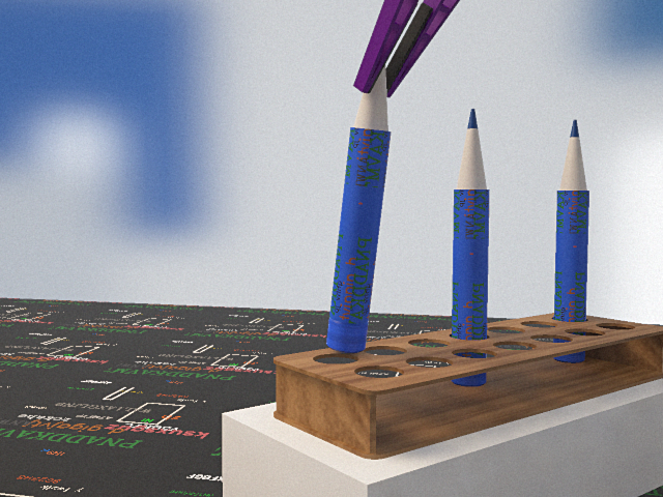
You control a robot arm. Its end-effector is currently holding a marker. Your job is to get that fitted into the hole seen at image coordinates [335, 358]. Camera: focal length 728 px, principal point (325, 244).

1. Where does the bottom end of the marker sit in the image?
(345, 347)
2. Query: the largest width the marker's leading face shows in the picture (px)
35 px
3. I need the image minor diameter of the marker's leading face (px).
10 px
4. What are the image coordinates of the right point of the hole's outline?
(358, 358)
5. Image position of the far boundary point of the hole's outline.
(335, 353)
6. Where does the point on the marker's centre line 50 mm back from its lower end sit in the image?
(358, 239)
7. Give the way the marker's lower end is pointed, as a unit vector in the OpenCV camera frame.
[-0.11, 0.98, 0.16]
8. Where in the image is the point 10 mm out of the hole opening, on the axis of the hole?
(335, 336)
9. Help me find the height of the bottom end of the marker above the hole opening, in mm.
2 mm
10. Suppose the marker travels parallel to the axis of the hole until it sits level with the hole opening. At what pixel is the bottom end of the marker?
(345, 352)
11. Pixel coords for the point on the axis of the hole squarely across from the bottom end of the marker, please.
(335, 353)
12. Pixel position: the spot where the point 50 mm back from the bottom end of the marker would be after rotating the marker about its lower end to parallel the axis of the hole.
(346, 237)
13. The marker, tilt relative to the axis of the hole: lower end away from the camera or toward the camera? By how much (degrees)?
away, 5 deg
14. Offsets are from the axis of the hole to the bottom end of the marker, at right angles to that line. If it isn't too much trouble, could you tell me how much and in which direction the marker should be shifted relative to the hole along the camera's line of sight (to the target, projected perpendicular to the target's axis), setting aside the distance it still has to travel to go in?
12 mm toward the camera
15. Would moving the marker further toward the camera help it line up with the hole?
Yes
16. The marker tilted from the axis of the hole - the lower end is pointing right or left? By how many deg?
left, 6 deg
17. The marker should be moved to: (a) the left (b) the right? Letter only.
a
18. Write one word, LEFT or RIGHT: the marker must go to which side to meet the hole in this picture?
LEFT
